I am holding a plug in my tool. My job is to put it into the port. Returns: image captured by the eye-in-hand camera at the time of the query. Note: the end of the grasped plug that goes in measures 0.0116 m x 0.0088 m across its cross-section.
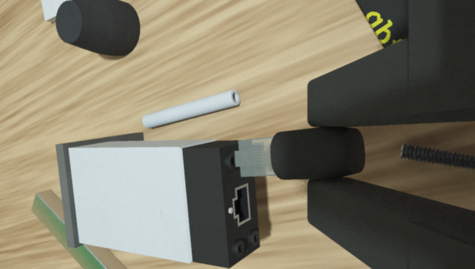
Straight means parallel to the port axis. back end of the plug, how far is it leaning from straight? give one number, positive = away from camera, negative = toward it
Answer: -8.4°

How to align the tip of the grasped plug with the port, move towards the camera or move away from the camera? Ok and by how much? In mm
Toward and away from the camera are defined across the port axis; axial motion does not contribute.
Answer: 15.3 mm away

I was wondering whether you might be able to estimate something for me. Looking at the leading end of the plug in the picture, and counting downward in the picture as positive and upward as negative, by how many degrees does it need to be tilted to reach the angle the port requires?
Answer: -2.8°

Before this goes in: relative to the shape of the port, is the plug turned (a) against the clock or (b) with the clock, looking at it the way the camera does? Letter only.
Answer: b

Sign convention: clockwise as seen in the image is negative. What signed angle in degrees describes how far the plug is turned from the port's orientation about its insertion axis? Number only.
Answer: -6.5

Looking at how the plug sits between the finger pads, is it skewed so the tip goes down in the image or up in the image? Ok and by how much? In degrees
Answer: 5.1 degrees down

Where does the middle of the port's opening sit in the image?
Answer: [243, 204]

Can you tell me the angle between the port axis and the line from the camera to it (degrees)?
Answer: 58.6

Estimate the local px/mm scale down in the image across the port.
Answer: 2.8

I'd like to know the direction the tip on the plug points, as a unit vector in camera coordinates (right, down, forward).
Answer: [-0.76, 0.09, 0.65]

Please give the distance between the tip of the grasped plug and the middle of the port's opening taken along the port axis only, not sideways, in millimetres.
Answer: 9.6

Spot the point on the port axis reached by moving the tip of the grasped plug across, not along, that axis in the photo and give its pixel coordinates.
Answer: [266, 206]
